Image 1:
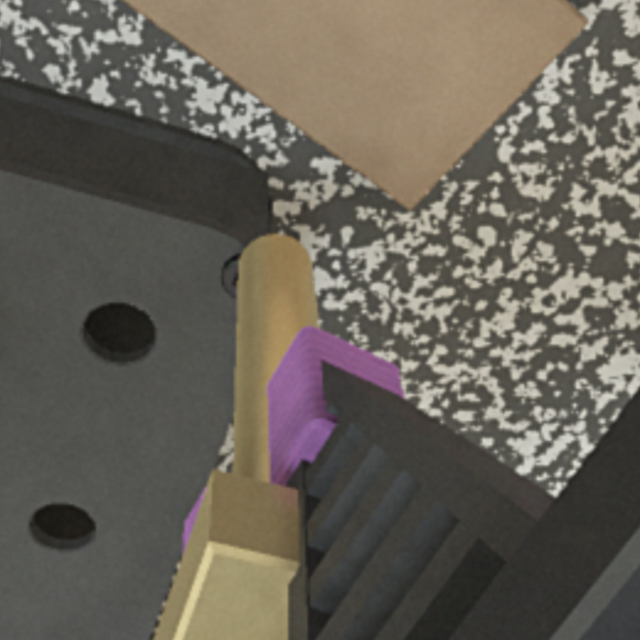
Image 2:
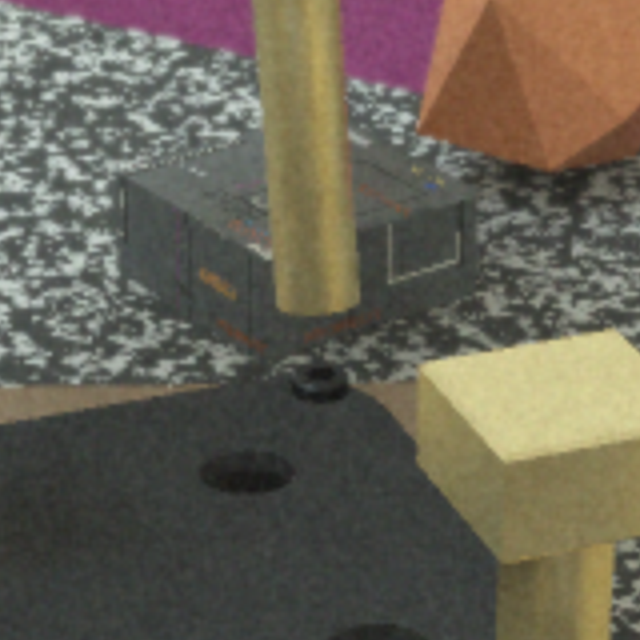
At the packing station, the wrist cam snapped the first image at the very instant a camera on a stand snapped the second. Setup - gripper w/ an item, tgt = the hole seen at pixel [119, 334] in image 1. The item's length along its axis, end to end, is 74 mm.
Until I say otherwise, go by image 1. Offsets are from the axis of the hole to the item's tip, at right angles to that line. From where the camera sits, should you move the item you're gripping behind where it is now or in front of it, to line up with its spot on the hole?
Behind
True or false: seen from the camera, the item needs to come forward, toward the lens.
False
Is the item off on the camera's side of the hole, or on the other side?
the camera's side
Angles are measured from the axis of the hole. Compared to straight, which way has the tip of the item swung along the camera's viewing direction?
Away from the camera
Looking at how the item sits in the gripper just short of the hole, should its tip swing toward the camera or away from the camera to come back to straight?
Its tip should swing 8° toward the camera.
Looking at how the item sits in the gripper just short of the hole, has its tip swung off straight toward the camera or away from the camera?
Its tip has swung 8° away from the camera.
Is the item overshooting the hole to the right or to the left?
right
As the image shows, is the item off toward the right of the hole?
Yes
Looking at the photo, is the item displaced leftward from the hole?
No
